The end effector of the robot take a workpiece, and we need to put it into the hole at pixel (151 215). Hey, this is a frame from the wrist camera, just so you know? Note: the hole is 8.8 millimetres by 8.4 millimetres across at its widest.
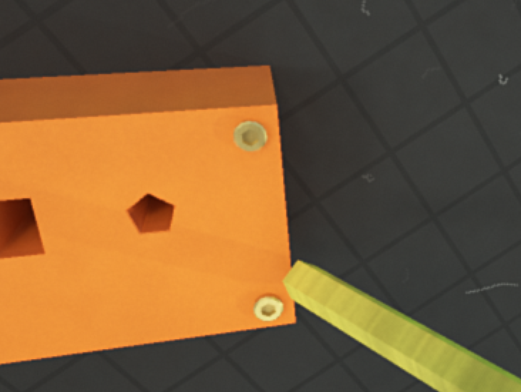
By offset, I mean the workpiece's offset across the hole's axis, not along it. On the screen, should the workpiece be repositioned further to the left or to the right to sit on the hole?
It should be repositioned further to the left.
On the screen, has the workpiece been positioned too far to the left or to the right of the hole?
It has been positioned too far to the right.
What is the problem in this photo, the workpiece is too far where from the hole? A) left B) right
B
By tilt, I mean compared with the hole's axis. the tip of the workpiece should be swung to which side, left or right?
right
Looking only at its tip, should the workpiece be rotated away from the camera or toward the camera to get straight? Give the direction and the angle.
Toward the camera, 6°
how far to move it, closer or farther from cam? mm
closer, 12.8 mm
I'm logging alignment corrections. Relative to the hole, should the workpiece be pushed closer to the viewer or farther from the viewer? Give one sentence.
It should be pushed closer to the viewer.
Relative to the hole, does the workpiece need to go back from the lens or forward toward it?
Forward toward the lens, 12.8 mm.
